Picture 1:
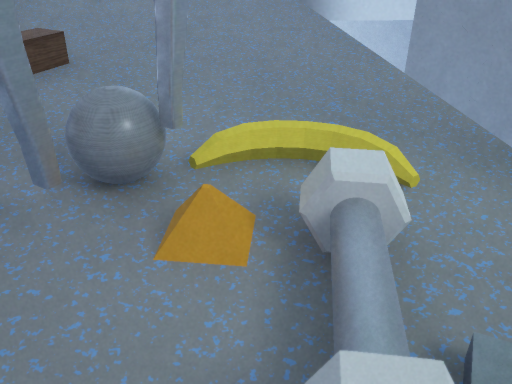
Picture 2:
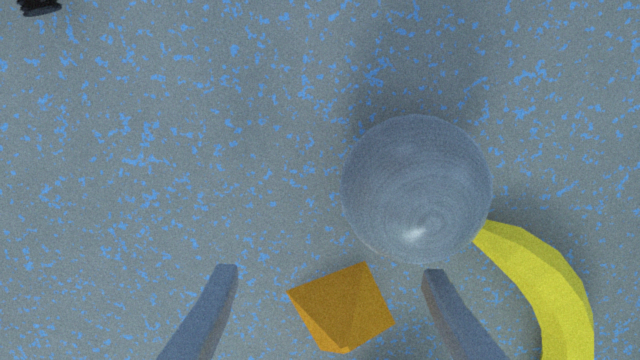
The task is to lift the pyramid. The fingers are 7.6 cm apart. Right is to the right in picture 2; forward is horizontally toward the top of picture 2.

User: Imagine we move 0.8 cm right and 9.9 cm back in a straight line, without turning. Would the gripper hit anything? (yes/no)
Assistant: yes
